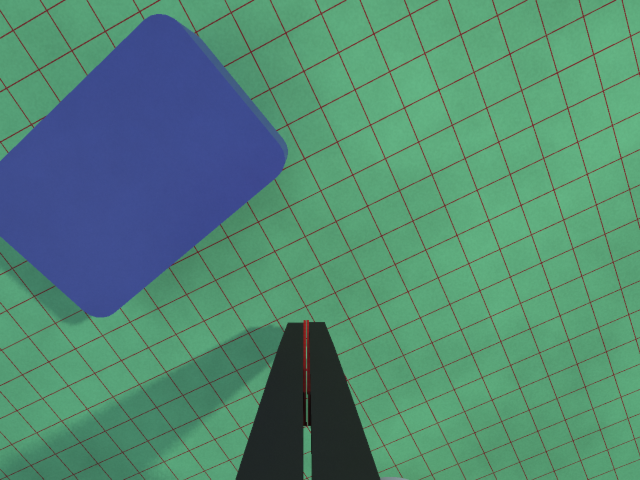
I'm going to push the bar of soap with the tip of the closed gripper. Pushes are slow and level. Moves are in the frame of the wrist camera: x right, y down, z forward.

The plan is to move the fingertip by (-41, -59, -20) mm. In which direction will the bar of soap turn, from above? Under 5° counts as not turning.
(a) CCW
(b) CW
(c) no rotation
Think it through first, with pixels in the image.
The push goes from (306, 333) to (161, 143).
In the image, it goes mostly up.
The center of mass is at (142, 175). Projected to the push's height, it's at (138, 177).
The push's line passes right of the center of mass.
Pushing up, right of the center of mass, turns it counterclockwise.
Answer: a

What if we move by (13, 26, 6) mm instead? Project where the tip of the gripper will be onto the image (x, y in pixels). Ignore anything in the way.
(344, 405)

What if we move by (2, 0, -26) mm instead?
(310, 355)
